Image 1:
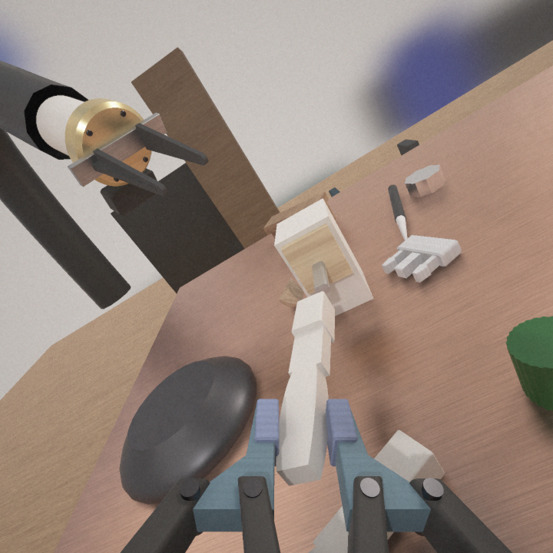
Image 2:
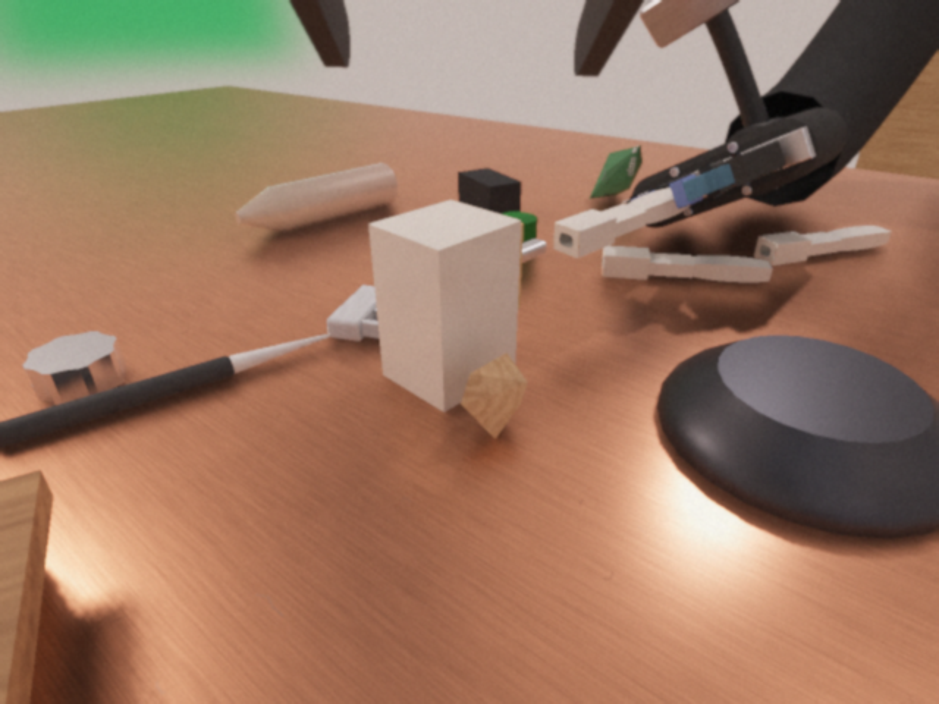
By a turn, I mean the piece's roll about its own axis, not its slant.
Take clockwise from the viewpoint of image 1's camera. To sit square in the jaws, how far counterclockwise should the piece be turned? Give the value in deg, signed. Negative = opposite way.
-31
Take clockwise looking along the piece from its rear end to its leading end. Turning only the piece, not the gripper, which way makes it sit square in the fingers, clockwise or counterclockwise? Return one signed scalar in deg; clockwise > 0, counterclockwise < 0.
31
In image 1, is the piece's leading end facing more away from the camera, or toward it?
away
